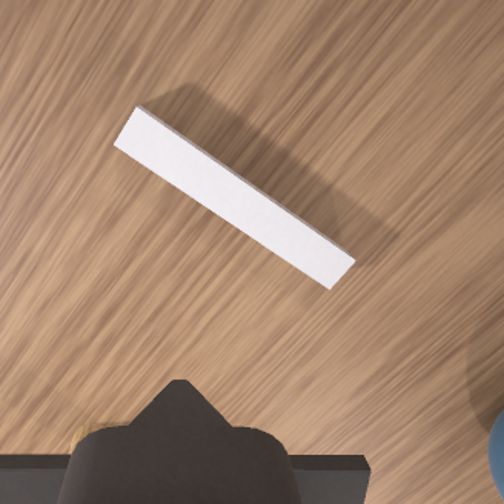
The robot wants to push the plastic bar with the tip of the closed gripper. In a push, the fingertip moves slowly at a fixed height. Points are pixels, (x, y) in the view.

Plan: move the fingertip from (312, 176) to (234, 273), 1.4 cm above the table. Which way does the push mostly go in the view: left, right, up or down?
down

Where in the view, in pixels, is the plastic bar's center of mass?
(238, 200)

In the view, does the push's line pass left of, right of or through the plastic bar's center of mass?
Right of it

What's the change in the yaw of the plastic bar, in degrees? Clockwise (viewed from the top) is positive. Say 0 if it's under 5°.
37
